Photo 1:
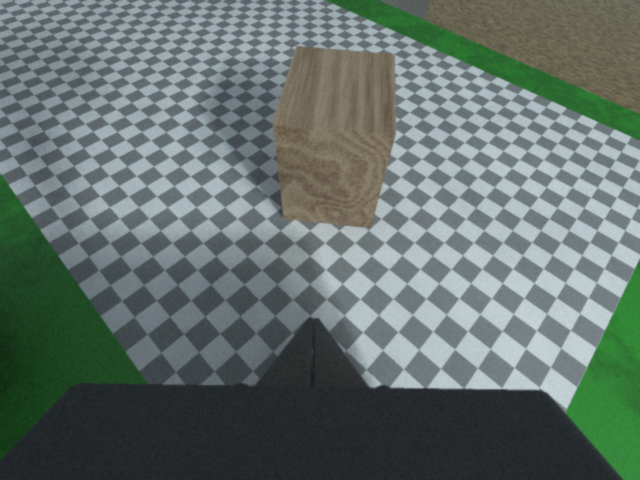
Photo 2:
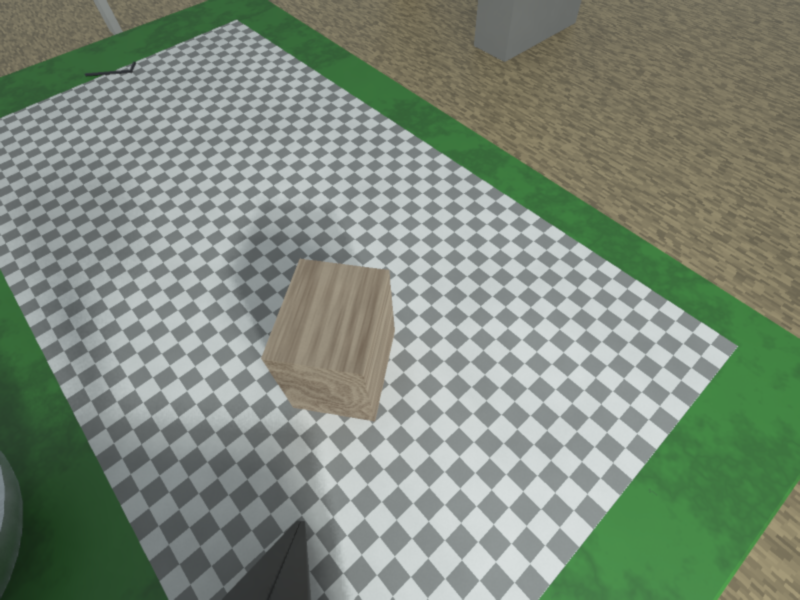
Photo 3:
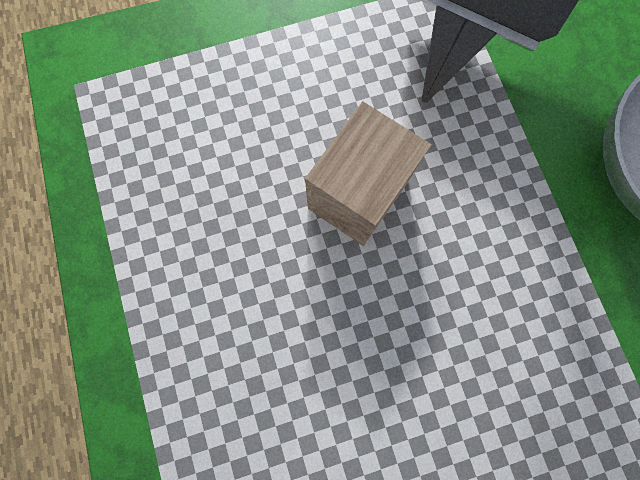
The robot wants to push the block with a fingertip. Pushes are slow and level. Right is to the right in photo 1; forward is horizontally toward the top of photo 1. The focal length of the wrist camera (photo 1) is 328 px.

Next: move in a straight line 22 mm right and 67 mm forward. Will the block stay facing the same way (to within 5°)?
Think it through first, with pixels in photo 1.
The push goes from (313, 322) to (354, 205).
In photo 1, it goes mostly up.
The center of mass is at (335, 142). Projected to the push's height, it's at (332, 178).
The push's line passes right of the center of mass.
Pushing up, right of the center of mass, turns it counterclockwise.
Answer: No.

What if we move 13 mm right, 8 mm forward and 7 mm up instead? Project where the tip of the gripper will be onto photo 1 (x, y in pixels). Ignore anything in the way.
(344, 299)
